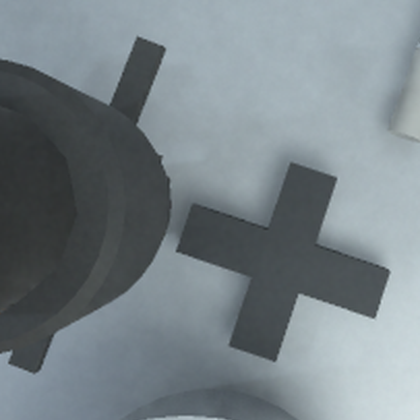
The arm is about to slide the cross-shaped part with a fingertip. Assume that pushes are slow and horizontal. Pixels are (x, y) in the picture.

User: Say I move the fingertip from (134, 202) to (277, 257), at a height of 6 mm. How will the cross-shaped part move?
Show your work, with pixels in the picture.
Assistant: In the picture, it goes mostly right.
The center of mass is at (283, 260).
The push's line passes through the center of mass.
Pushing right, through the center of mass, slides it with almost no turn.
Answer: It slides along with almost no turn.
